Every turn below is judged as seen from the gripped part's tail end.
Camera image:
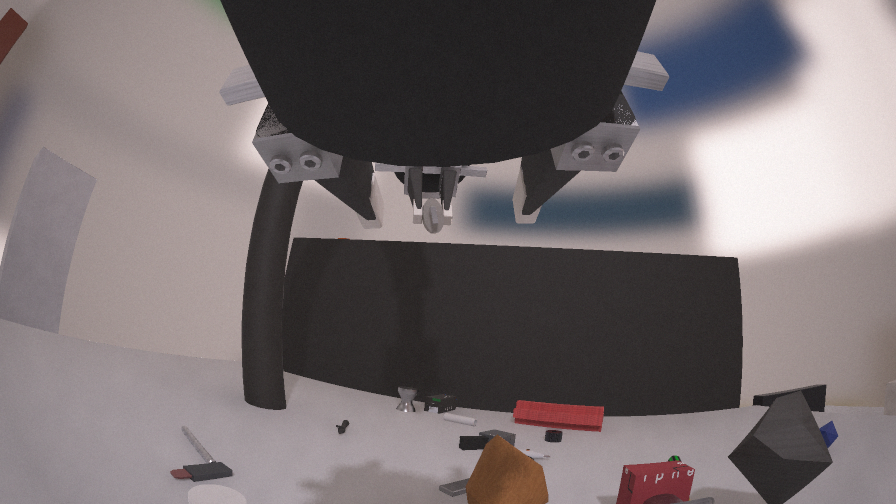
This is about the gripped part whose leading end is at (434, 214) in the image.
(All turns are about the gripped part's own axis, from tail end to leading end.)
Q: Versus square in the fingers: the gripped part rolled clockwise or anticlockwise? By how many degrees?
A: 12 deg clockwise
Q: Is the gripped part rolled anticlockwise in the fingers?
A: no
